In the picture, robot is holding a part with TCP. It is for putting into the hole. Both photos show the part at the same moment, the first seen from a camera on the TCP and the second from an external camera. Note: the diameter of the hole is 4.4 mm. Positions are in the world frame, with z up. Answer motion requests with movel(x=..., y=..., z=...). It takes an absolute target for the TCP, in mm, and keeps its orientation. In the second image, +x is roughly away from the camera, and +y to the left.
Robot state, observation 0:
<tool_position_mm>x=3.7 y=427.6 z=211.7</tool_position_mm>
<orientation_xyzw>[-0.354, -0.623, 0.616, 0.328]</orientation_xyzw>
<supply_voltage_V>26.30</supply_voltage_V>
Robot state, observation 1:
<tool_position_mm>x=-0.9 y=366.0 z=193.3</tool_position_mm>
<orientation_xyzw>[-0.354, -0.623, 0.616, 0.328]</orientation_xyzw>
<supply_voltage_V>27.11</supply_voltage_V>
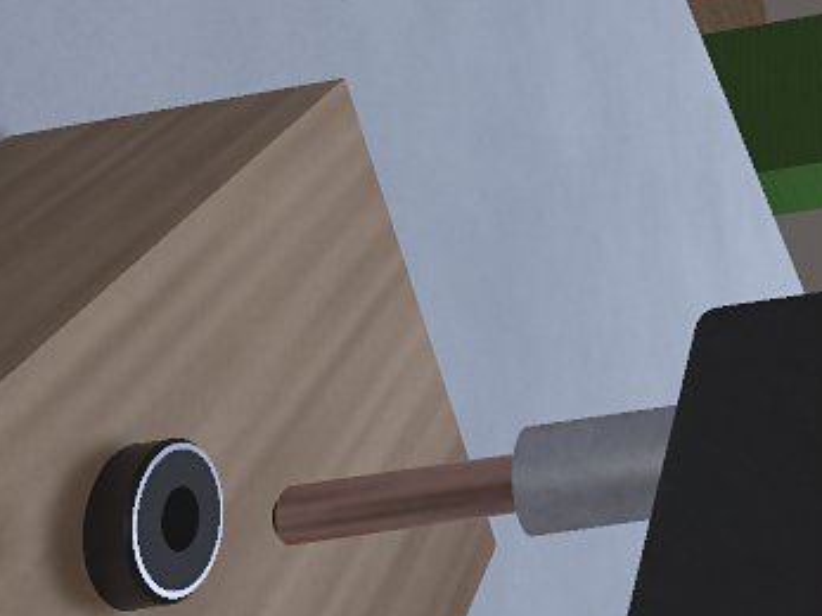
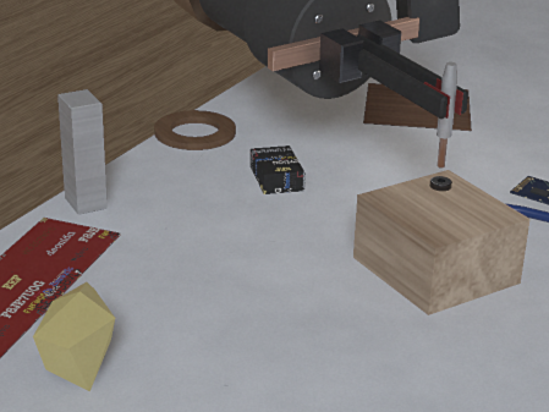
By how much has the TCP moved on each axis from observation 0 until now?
x=-4.6 y=-61.6 z=-18.4
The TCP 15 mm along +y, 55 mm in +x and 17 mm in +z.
movel(x=54.1, y=381.0, z=210.3)
